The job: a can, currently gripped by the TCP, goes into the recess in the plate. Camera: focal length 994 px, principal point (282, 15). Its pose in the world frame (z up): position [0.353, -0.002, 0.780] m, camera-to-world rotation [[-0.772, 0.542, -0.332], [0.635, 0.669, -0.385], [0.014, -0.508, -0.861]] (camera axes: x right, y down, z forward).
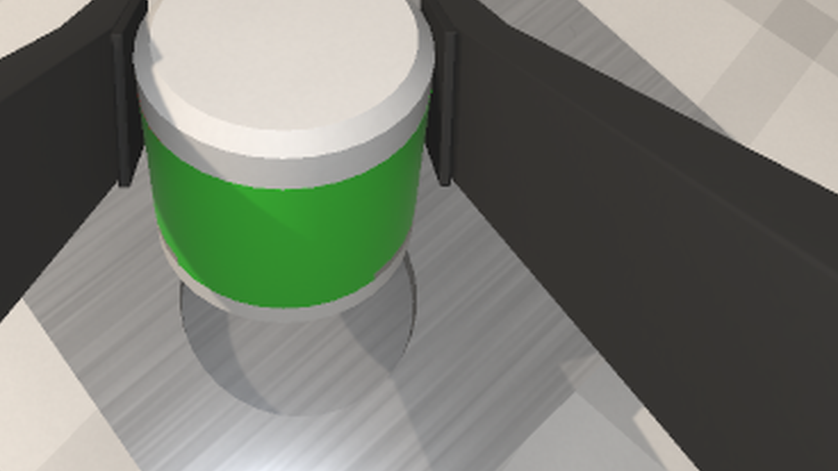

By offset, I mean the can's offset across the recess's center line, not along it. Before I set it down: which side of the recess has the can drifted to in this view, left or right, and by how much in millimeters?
Left, 3 millimeters

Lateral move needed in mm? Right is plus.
3 mm

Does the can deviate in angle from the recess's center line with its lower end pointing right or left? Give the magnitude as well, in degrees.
right, 2 degrees

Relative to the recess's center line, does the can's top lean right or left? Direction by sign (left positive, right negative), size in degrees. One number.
+2

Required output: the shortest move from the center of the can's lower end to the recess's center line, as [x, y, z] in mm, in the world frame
[1.1, 5.0, 0.0]

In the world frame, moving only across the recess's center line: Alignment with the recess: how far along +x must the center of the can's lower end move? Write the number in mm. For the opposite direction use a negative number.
+1

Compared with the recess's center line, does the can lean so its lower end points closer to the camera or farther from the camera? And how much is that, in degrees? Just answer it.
closer, 18 degrees

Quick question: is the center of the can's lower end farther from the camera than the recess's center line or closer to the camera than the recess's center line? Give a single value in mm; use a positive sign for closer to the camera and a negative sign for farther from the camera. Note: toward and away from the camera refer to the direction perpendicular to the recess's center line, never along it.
-4

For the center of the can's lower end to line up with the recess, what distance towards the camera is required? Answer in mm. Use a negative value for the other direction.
+4

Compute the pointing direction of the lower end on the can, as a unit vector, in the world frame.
[0.18, 0.25, -0.95]
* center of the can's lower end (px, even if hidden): (285, 218)
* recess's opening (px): (298, 290)
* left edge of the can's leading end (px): (175, 212)
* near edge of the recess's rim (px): (289, 416)
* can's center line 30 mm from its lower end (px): (284, 59)
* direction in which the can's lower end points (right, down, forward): [0.01, 0.75, 0.66]
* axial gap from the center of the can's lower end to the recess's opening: 19 mm
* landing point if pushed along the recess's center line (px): (283, 260)
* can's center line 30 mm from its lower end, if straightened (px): (289, 127)
